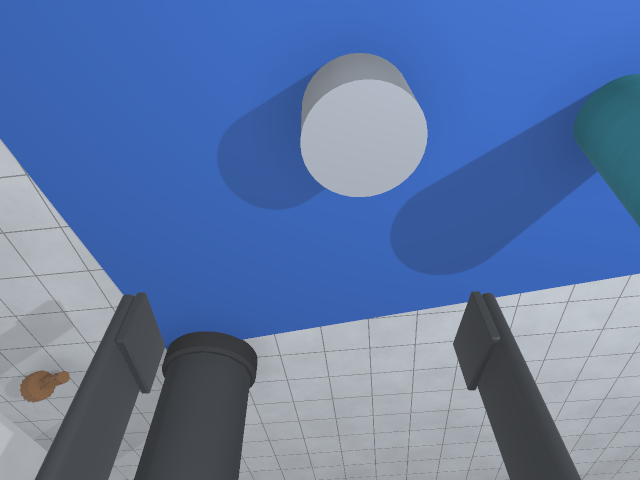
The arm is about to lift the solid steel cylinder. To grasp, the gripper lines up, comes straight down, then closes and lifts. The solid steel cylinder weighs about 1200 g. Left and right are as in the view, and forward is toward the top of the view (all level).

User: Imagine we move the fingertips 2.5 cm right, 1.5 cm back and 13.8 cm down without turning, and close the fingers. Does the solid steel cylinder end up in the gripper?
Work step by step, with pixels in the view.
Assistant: Open fingertips: (276, 147) and (429, 148)
Their height above the table: 3.0 cm
Way in: clear.
The fingers overlap it by 1.5 cm from their tips.
Width at the pads: 6.7 cm
Once gripped, the pads press on it head-on.
Weight: about 1200 g
Center of mass: (359, 126), 1.0 cm horizontally from the middle of where it's gripped
The pads can hold that.
Answer: Yes.

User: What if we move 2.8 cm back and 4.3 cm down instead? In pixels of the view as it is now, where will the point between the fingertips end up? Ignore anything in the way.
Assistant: (311, 281)

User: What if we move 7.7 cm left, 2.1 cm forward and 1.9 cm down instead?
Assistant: (42, 224)
